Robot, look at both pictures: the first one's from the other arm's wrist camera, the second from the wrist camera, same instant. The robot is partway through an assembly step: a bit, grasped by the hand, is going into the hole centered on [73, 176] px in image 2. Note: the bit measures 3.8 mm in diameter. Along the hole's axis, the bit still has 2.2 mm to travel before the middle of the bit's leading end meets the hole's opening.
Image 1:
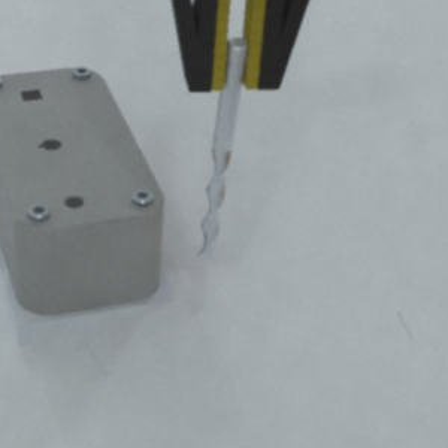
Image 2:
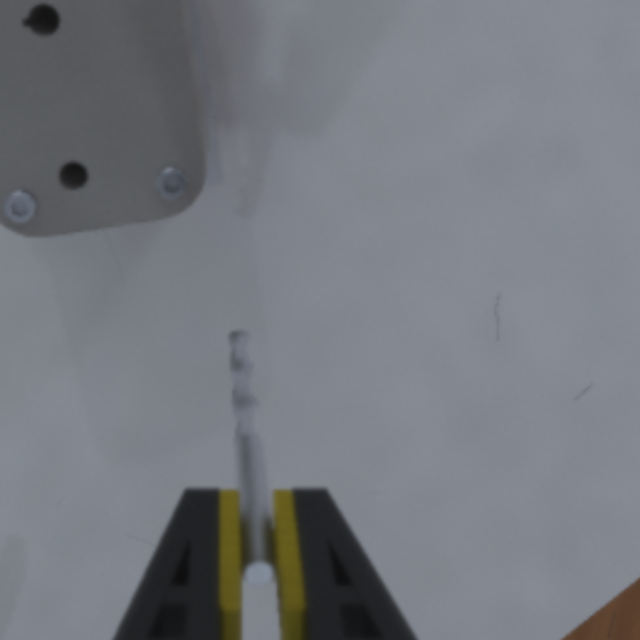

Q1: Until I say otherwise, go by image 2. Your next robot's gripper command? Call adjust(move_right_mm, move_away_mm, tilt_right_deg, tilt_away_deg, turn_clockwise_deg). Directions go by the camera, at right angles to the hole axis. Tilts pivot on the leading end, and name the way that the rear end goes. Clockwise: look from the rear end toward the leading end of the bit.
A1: adjust(-29.2, -18.8, -3, -7, 0)
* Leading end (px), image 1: (206, 255)
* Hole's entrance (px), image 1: (74, 201)
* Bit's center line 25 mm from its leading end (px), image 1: (220, 162)
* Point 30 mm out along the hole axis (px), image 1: (73, 80)
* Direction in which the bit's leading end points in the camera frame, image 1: [-0.09, 0.73, 0.68]
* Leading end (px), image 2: (240, 335)
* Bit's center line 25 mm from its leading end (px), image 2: (247, 428)
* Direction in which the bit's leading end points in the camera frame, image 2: [-0.02, -0.32, 0.95]
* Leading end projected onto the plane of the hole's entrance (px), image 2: (239, 329)
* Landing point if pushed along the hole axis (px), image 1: (205, 264)
